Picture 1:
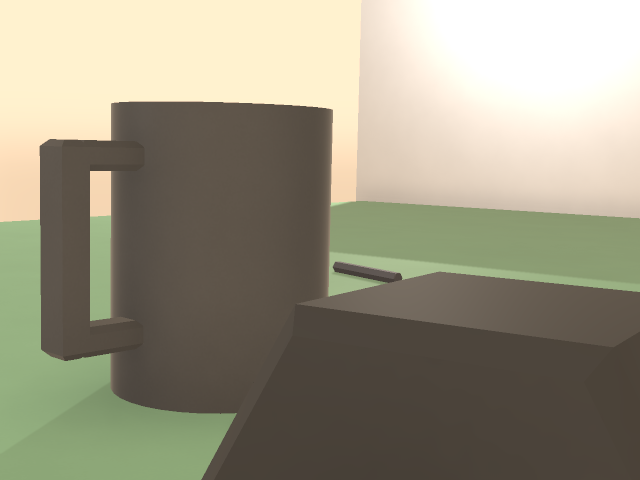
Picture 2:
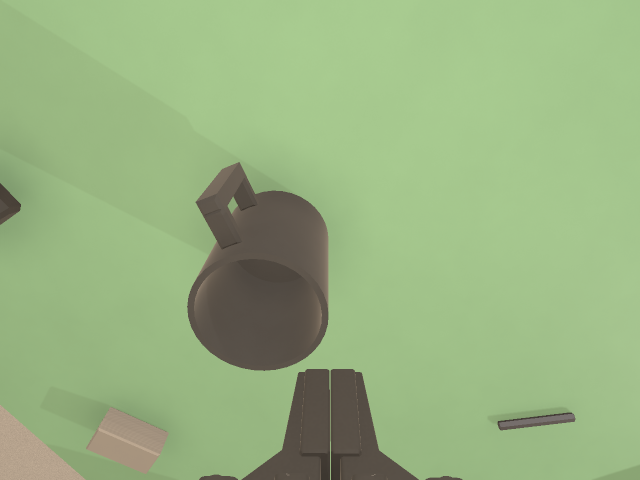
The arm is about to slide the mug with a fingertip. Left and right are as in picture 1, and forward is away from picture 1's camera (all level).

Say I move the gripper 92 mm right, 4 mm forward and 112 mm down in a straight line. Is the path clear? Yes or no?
No
